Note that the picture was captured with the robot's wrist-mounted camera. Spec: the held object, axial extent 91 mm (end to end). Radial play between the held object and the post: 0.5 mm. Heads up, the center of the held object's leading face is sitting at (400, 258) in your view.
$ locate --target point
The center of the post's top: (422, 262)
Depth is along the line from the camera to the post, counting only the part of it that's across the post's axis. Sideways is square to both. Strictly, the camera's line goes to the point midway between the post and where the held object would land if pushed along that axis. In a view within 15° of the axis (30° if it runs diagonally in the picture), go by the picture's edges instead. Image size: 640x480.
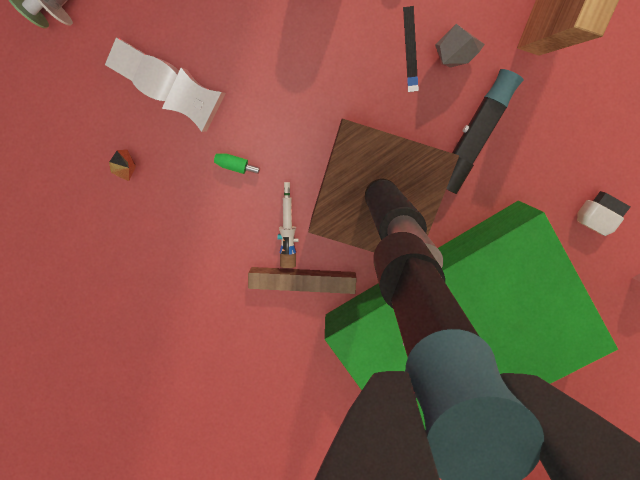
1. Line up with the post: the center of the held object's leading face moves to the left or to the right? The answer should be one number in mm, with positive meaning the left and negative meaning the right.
-6.1
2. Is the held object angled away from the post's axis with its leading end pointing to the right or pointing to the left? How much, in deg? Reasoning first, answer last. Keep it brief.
Leading end at (400, 258)
50 mm back along its center line: (430, 323)
If it were straight, that would be at (431, 322)
The difference has a component of 2.2 px to the left
At about 4.08 px/mm, that's 2.2 / 4.08 = 0.5 mm
Its rear end leans asin(0.5 / 50) = 1° that way, so its leading end points to the right
Answer: Right, 1 deg
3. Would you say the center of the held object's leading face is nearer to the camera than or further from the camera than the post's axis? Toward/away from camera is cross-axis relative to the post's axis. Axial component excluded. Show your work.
Leading end at (400, 258), post at (422, 262)
Gap along the axis ≈ 0.3 mm
Pushed straight on, it lands at (400, 257)
Its miss has a component of 14.3 px nearer to the camera
Scale that way ≈ 2.61 px/mm
Offset = 14.3 / 2.61 = 5.5 mm
Answer: Nearer
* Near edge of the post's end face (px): (413, 245)
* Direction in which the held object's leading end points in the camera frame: [0.04, -0.28, 0.96]
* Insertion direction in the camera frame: [0.03, -0.27, 0.96]
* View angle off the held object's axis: 21 deg
